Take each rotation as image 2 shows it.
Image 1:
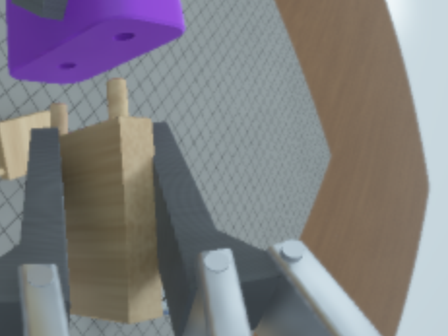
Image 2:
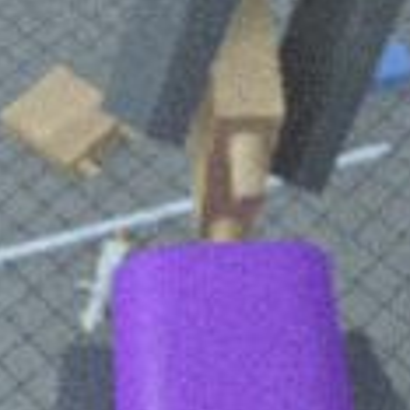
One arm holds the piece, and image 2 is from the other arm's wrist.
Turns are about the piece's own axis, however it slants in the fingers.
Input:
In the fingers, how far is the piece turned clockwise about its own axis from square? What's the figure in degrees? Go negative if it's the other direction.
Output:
-31

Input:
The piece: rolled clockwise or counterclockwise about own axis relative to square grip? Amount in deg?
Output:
Counterclockwise, 31°
